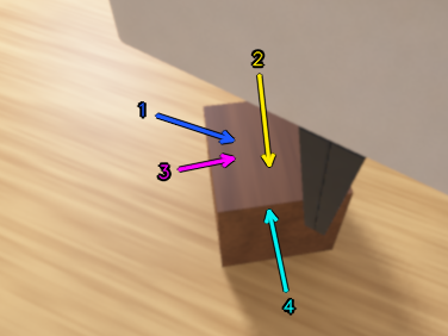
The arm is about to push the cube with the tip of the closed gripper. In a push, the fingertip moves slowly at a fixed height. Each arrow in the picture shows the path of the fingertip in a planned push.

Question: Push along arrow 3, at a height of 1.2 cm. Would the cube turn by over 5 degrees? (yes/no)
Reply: yes
